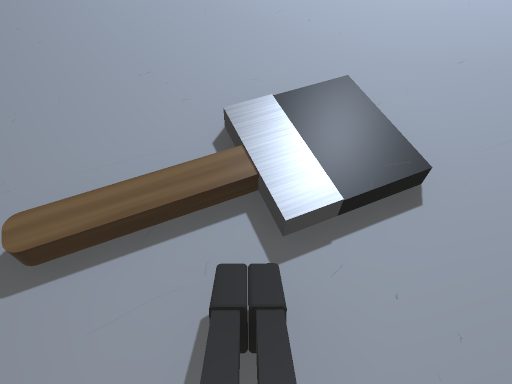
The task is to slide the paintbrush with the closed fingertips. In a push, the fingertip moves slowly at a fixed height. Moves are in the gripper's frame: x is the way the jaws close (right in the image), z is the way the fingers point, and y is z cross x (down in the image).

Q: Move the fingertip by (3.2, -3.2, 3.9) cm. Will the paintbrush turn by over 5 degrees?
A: Yes

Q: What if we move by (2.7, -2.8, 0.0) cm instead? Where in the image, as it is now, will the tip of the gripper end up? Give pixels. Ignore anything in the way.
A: (326, 209)
